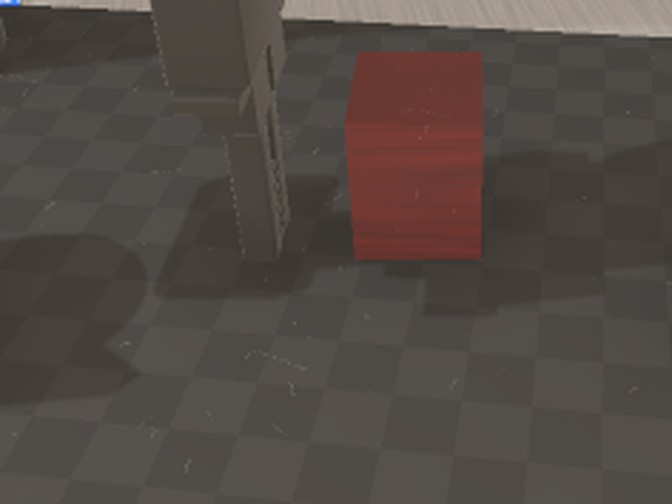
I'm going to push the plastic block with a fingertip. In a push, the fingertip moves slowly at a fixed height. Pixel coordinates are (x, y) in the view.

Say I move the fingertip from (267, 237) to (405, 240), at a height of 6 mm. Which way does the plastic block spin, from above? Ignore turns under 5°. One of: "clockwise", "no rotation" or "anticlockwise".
anticlockwise
